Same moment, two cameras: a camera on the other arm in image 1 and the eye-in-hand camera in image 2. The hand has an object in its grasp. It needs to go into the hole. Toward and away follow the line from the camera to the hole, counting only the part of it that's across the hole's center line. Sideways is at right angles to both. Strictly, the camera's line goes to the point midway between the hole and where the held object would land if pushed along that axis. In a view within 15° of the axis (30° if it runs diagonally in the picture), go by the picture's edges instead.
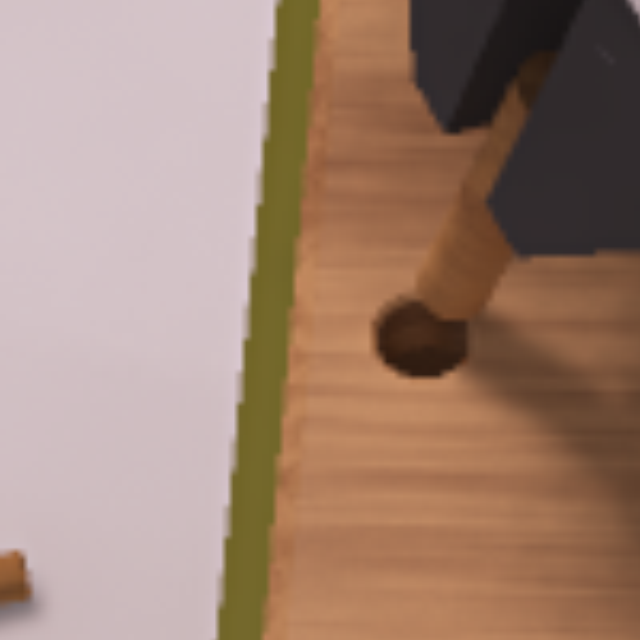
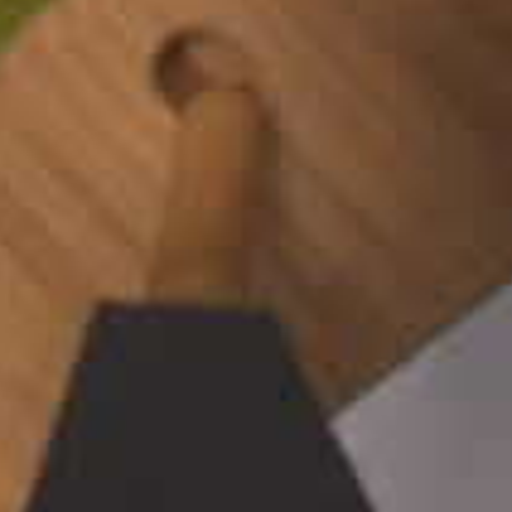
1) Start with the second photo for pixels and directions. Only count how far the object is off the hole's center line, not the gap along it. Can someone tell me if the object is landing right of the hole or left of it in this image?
It's landing right of it.

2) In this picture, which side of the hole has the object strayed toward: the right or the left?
It has strayed toward the right.

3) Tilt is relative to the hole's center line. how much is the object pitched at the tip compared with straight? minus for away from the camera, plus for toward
+10°

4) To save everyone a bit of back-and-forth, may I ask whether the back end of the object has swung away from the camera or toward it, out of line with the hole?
Away
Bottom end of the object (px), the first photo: (452, 286)
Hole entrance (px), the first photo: (423, 335)
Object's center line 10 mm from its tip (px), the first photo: (486, 223)
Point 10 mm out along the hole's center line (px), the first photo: (417, 260)
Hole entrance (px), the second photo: (201, 82)
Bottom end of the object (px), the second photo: (223, 123)
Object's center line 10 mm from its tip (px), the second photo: (204, 242)
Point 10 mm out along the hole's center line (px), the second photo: (157, 155)
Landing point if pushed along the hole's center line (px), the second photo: (240, 92)
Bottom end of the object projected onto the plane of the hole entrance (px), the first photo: (454, 318)

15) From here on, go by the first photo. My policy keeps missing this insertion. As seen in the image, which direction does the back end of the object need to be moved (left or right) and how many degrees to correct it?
Left, 16 degrees

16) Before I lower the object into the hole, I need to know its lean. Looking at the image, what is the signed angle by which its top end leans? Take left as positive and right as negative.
-16°
